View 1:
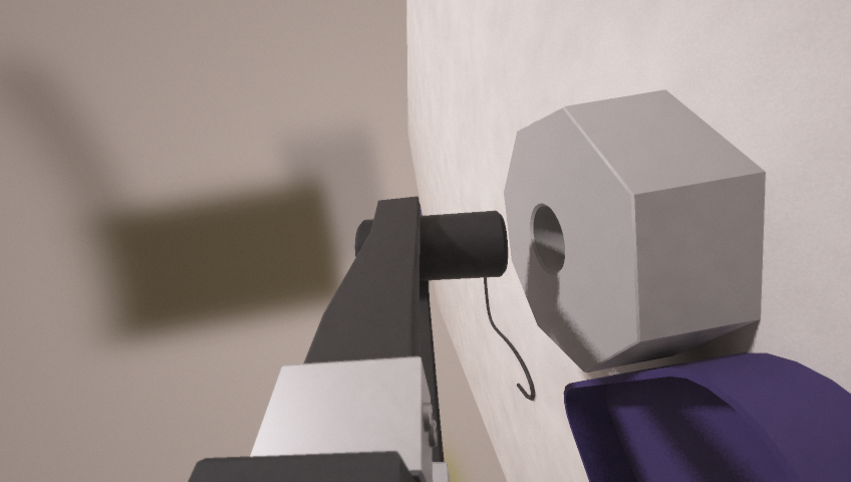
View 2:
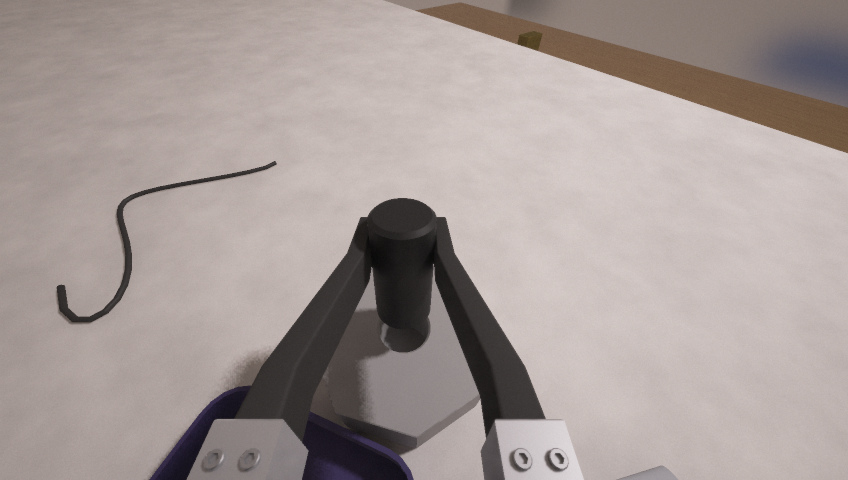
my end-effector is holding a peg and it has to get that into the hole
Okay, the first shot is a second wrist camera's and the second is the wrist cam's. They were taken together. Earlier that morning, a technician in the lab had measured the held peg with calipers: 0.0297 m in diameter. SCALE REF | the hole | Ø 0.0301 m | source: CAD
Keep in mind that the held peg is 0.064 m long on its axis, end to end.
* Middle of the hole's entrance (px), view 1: (545, 239)
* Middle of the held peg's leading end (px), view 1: (502, 243)
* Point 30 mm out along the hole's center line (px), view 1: (479, 251)
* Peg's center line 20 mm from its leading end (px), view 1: (457, 246)
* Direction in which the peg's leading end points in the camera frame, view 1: [0.99, -0.06, -0.09]
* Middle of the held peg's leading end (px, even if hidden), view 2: (403, 308)
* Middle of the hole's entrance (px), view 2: (403, 327)
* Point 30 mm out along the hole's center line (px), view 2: (402, 301)
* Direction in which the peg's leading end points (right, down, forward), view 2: [-0.02, 0.77, 0.64]
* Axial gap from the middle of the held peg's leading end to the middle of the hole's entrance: 19.2 mm
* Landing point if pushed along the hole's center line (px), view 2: (404, 323)
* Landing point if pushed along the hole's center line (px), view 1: (543, 235)
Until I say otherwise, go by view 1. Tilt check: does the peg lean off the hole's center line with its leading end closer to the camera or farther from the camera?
Closer
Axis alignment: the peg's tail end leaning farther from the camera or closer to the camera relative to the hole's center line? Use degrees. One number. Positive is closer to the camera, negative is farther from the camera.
-6.4
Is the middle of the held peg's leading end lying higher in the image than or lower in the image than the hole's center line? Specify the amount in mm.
1.7 mm higher
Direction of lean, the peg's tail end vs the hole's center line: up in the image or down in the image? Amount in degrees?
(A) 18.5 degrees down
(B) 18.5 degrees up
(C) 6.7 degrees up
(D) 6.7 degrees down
C
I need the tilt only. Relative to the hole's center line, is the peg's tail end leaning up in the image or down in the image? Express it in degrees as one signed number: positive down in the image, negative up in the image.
-6.7
